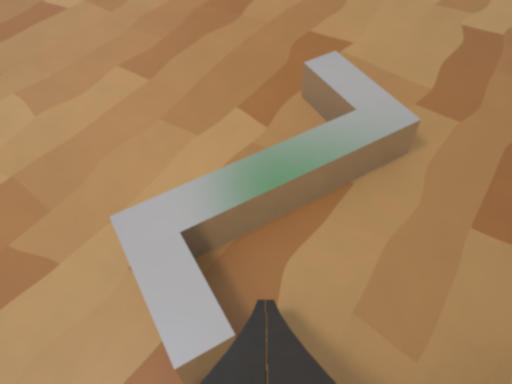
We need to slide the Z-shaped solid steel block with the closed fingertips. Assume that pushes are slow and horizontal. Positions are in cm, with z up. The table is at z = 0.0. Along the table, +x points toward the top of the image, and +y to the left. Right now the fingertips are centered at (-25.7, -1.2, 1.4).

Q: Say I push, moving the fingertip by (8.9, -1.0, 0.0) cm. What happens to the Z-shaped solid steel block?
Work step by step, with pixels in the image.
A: The push goes from (266, 312) to (282, 151).
In the image, it goes mostly up.
The center of mass is at (277, 180).
The push's line passes through the center of mass.
Pushing up, through the center of mass, slides it with almost no turn.
Answer: It slides along with almost no turn.

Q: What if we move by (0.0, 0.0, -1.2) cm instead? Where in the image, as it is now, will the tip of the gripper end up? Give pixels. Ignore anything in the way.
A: (266, 323)

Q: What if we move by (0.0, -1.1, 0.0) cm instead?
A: (293, 312)

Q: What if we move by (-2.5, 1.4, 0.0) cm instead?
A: (227, 378)

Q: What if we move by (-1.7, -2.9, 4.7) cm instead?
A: (368, 302)
